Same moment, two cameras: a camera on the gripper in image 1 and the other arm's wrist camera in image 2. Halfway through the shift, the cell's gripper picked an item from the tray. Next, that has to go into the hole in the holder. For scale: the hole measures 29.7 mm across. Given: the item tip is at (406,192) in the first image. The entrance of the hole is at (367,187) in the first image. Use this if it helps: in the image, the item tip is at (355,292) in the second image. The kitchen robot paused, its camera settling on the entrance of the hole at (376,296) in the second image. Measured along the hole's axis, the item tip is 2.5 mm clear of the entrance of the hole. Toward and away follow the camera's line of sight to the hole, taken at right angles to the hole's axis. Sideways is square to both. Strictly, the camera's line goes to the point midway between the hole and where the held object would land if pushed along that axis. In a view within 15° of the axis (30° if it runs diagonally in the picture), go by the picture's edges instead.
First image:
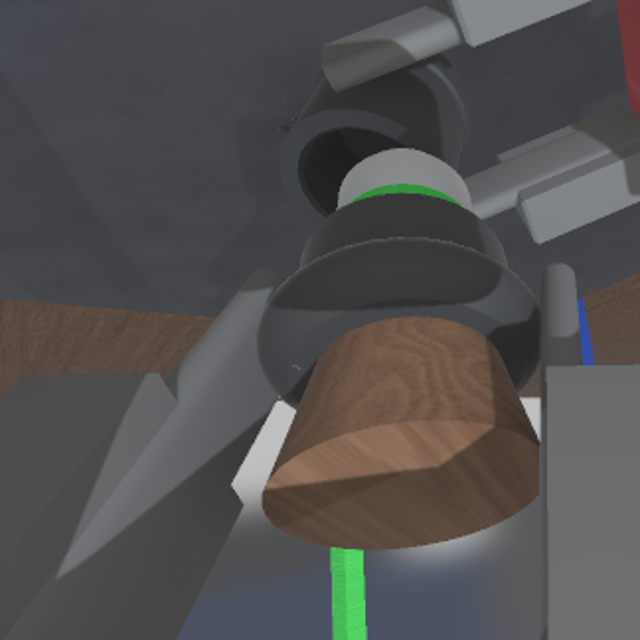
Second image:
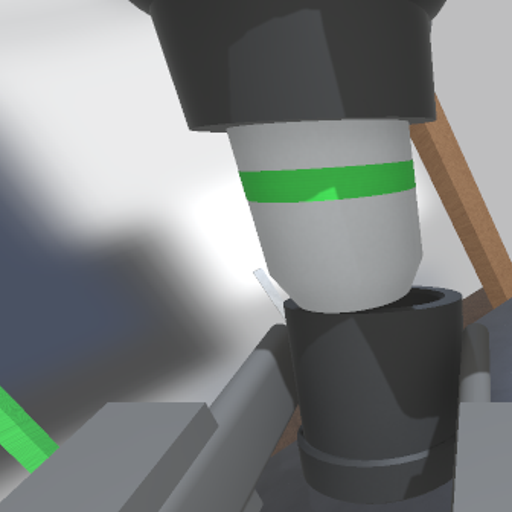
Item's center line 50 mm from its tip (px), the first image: (411,354)
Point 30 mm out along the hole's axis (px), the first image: (335,273)
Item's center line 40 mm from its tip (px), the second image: (307,51)
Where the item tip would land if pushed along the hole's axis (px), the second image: (356,304)
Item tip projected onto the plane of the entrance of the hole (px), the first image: (408,186)
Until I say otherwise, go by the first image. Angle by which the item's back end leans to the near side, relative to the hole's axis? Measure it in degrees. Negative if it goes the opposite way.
5
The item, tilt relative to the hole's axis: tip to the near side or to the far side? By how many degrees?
Far side, 5°
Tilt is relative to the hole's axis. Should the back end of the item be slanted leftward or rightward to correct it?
It should be slanted leftward.
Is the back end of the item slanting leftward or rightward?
It slants rightward.
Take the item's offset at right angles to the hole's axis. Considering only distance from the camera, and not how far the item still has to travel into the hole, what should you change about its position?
Move it farther from the camera
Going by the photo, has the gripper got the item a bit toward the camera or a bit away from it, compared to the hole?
A bit toward the camera, 5.0 mm.
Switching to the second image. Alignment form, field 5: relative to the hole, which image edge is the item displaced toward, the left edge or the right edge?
Left edge
